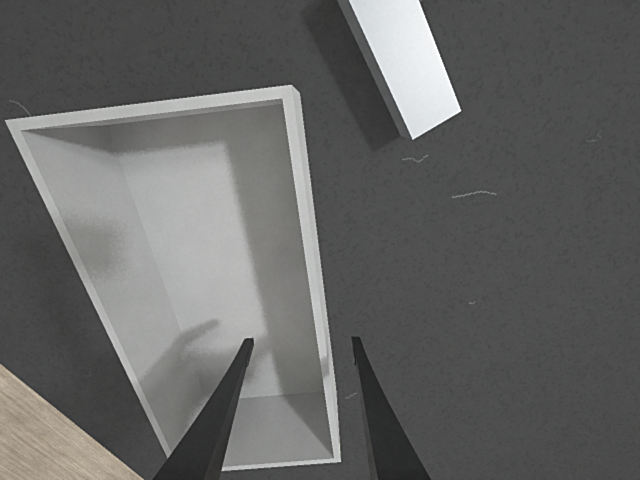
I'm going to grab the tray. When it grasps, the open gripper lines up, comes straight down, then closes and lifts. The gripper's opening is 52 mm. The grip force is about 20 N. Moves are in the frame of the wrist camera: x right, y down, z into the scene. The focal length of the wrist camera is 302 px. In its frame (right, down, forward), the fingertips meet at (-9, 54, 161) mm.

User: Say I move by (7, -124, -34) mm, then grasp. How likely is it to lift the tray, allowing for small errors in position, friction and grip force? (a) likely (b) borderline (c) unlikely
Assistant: c
